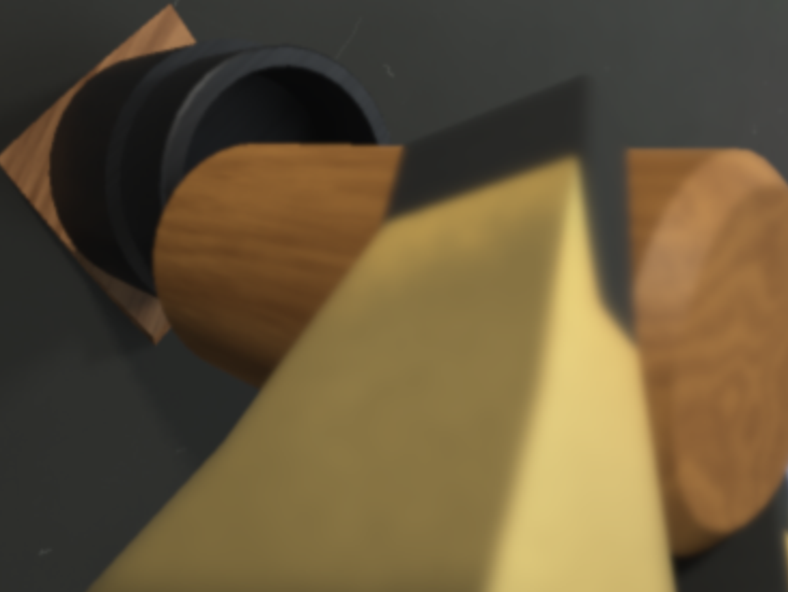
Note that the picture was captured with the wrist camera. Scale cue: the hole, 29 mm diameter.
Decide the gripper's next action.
Move the gripped part 9.1 mm toward the top of the picture and 6.3 mm away from the viewer. Then push it straight in.

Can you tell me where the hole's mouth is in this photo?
(290, 185)

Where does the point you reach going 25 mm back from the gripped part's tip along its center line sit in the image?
(390, 292)

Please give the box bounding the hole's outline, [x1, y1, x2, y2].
[182, 65, 383, 304]

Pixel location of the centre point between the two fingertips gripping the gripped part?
(618, 284)

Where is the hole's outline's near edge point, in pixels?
(184, 162)

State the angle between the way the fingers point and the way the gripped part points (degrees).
63

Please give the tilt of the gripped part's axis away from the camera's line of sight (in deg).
30

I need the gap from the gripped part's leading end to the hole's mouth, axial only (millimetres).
4.1

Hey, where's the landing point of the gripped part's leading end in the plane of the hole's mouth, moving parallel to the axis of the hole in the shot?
(234, 253)
